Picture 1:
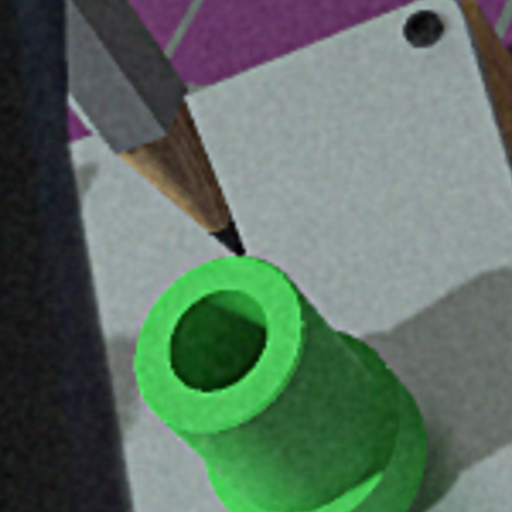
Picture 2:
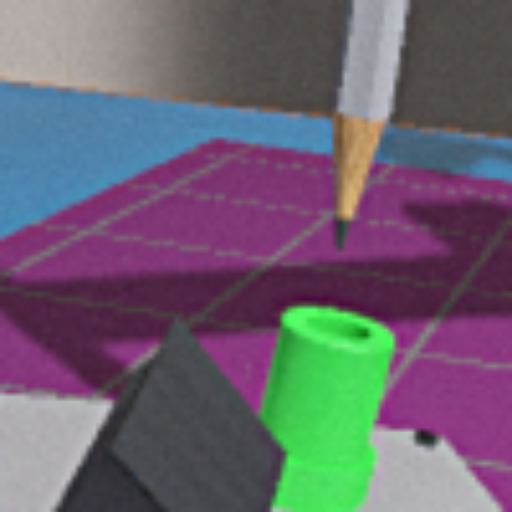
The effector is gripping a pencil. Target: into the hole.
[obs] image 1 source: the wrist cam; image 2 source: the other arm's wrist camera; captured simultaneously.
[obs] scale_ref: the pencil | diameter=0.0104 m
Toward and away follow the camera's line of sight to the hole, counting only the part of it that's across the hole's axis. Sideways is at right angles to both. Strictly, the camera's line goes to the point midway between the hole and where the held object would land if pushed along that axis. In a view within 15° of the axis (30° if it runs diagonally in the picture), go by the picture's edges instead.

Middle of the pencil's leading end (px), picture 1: (241, 253)
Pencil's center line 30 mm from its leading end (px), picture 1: (110, 71)
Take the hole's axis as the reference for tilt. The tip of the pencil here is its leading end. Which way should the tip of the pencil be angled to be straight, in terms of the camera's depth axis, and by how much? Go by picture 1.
Away from the camera, 3°
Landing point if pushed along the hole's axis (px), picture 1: (287, 306)
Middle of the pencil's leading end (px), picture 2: (338, 249)
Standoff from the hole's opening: 12 mm
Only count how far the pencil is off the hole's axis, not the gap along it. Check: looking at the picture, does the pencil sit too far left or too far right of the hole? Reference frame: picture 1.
Too far right
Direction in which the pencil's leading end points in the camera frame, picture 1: [0.42, 0.69, 0.59]
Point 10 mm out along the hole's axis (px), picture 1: (176, 295)
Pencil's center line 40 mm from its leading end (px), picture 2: (373, 22)
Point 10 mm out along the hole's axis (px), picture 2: (353, 273)
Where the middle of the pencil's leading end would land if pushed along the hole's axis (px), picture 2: (323, 311)
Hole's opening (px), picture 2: (339, 327)
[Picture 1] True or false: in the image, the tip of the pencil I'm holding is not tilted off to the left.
False
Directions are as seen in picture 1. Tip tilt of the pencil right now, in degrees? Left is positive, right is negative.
+4°
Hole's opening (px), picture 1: (217, 339)
